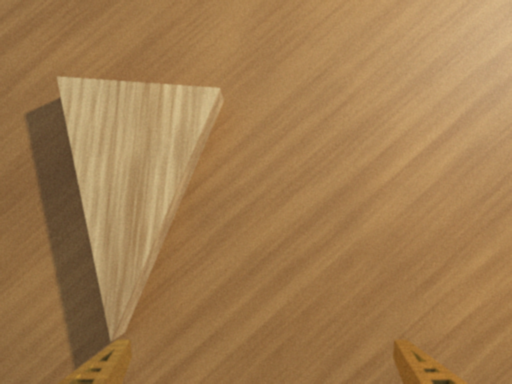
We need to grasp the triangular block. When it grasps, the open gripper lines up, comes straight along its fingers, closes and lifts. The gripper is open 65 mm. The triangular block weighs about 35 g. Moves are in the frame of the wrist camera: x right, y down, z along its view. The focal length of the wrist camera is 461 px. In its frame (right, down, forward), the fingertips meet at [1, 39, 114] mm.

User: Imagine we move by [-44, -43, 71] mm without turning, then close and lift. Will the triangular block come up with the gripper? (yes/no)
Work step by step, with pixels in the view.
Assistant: Open fingertips: [69, 180] and [230, 180]
Their height above the table: 12 mm
Way in: clear.
The fingers overlap it by 7 mm from their tips.
Width at the pads: 41 mm
Once gripped, the pads press on it about 20° from head-on.
Weight: about 35 g
Center of mass: [135, 168]
The pads can hold that.
Answer: yes

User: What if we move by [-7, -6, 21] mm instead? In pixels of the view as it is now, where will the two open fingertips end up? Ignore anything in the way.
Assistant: [127, 304] and [349, 304]

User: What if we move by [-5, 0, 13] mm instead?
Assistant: [125, 332] and [361, 332]
